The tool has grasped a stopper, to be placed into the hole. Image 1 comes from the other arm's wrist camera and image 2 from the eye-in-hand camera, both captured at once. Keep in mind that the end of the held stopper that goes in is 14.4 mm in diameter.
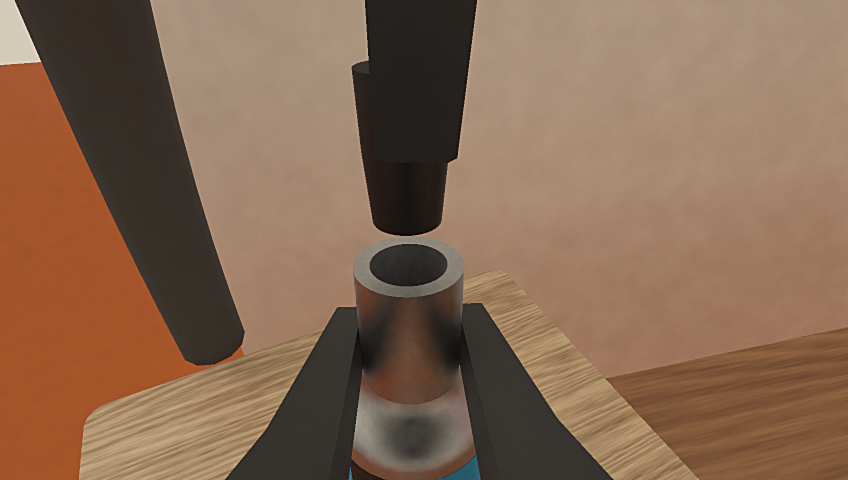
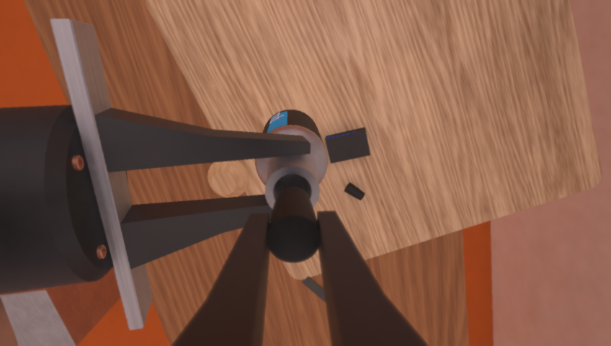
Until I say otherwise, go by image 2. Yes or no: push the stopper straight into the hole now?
Yes. It's lined up and straight, so guide it straight in.
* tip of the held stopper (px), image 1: (407, 219)
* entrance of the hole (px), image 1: (408, 263)
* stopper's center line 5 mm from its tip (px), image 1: (406, 193)
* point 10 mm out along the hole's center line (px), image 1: (407, 216)
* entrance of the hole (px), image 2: (292, 192)
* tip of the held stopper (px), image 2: (292, 202)
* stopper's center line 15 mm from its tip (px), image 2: (293, 222)
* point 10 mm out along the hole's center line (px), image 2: (292, 203)
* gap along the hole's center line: 9 mm
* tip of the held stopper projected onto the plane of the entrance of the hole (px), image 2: (292, 192)
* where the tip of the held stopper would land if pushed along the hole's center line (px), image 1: (408, 263)
